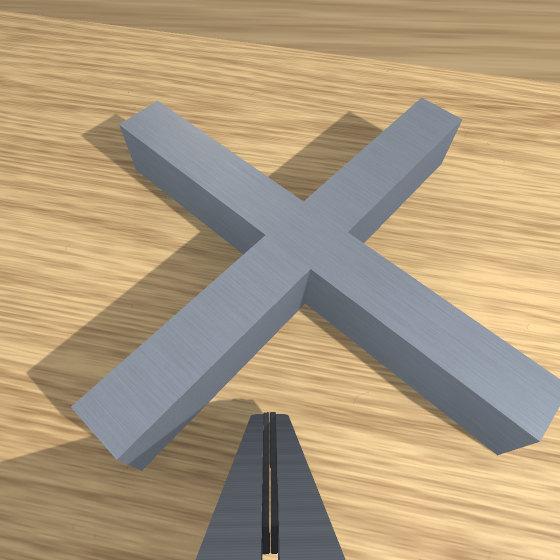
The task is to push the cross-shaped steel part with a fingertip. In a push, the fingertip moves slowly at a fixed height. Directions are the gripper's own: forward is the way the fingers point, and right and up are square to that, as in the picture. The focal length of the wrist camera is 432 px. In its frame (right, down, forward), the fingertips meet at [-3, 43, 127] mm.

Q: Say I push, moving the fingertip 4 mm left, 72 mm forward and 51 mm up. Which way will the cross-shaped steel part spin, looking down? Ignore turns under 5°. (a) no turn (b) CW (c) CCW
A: b

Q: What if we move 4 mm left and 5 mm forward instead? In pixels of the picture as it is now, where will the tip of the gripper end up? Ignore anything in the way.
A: [256, 413]
